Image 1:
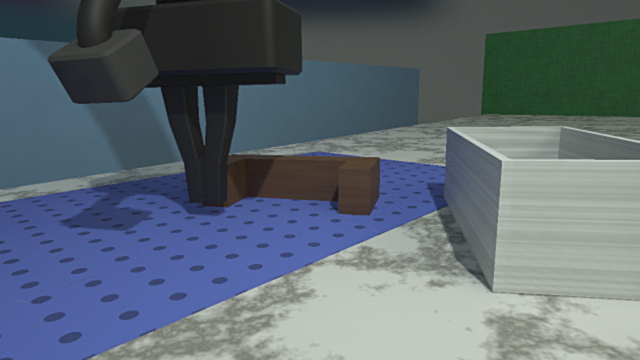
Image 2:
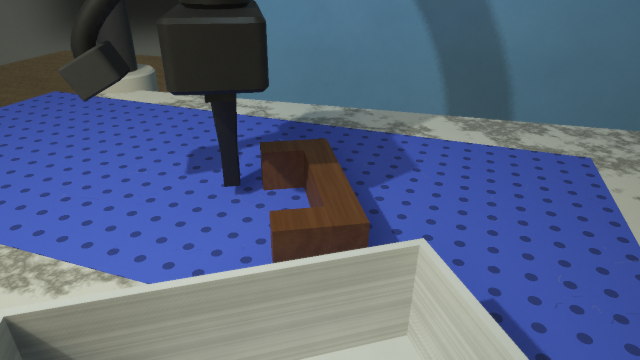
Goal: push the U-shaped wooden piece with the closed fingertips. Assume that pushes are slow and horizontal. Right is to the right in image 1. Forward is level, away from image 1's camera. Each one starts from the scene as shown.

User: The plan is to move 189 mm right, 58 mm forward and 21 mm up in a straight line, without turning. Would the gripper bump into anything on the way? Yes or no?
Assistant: Yes

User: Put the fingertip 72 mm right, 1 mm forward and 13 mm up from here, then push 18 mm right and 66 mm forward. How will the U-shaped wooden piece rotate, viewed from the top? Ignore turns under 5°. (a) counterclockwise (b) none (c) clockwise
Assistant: a

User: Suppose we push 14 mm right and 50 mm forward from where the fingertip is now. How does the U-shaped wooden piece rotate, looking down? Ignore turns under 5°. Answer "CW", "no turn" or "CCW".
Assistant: CW

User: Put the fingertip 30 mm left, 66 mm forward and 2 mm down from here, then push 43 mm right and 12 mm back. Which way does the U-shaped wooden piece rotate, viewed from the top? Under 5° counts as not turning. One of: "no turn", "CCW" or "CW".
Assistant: no turn

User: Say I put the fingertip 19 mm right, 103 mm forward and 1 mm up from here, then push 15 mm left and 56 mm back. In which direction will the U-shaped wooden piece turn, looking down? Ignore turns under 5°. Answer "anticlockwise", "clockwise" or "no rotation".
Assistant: anticlockwise

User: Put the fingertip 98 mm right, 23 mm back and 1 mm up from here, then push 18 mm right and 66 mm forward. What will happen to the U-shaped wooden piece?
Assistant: It slides, and turns counterclockwise by about 35° (seen from above).

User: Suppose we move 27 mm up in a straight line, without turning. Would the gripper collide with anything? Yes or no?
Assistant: No

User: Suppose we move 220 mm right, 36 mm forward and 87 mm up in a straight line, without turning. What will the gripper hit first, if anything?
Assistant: Nothing

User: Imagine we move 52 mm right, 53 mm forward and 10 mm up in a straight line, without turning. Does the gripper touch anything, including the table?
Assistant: Yes
